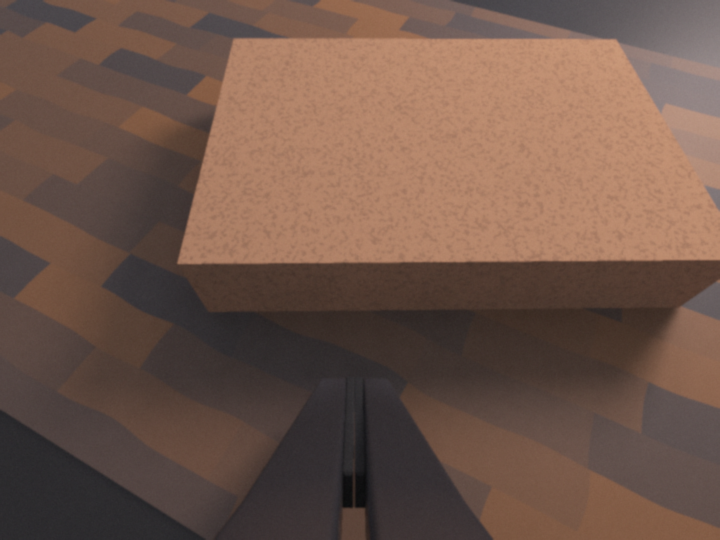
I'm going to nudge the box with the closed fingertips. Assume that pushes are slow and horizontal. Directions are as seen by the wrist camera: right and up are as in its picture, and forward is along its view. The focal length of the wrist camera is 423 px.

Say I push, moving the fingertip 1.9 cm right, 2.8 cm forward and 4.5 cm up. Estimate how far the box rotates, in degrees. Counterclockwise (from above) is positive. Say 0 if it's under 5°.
0

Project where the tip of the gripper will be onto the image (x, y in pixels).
(411, 231)

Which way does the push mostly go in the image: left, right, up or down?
up
